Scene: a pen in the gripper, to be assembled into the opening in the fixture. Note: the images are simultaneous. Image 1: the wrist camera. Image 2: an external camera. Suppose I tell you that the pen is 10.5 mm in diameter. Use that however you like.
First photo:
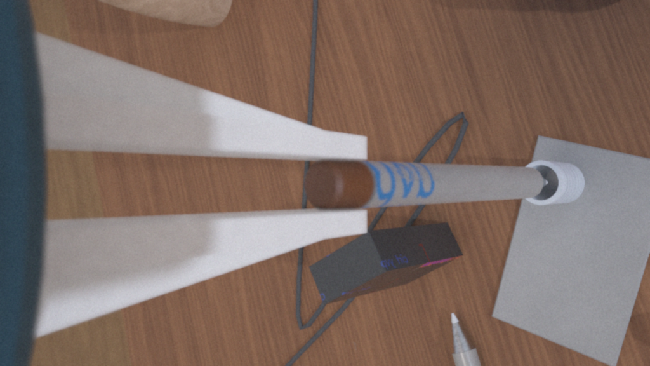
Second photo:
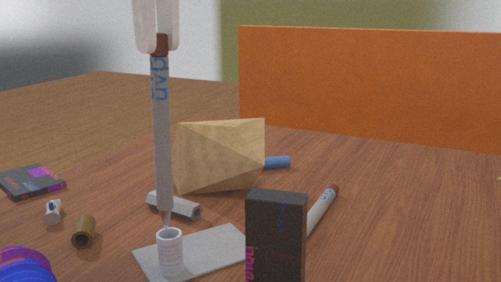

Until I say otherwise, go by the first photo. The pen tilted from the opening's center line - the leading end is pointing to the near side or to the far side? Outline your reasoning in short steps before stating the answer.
Leading end at (546, 182)
50 mm back along its center line: (482, 183)
If it were straight, that would be at (489, 181)
The difference has a component of 6.3 px to the far side
At about 3.22 px/mm, that's 6.3 / 3.22 = 2.0 mm
Its back end leans asin(2.0 / 50) = 2° that way, so its leading end points to the near side
Answer: Near side
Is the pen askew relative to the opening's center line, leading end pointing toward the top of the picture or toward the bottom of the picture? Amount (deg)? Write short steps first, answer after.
Leading end at (546, 182)
50 mm back along its center line: (482, 183)
If it were straight, that would be at (489, 181)
The difference has a component of 1.3 px toward the bottom of the picture
At about 3.4 px/mm, that's 1.3 / 3.4 = 0.4 mm
Its back end leans asin(0.4 / 50) = 0° that way
Answer: 0°
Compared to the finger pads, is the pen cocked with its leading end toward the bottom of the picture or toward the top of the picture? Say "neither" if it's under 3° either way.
neither
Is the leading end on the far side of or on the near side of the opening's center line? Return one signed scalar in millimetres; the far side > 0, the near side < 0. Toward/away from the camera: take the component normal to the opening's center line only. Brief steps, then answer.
The first photo: leading end at (546, 182), opening at (540, 182)
The second photo: leading end at (166, 230), opening at (168, 233)
Let g be the gap along the axis, d the offset away from the first photo's camera, and s the offset downward in the first photo
s ≈ -0.1 mm
In the first photo it looks -1.9 mm out along the axis: 0.32 g + 0.95 d = -1.9
In the second photo it looks 2.3 mm out along the axis: 0.87 g - 0.41 d + 0.27 s = 2.3
Solving: g = 1.5 mm, d = -2.5 mm
Answer: -2.5
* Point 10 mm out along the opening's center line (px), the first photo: (530, 182)
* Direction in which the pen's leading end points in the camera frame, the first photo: [0.65, -0.01, 0.76]
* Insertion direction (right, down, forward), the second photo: [0.01, 0.95, 0.31]
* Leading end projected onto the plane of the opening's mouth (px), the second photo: (166, 232)
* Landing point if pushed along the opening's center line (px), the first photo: (547, 182)
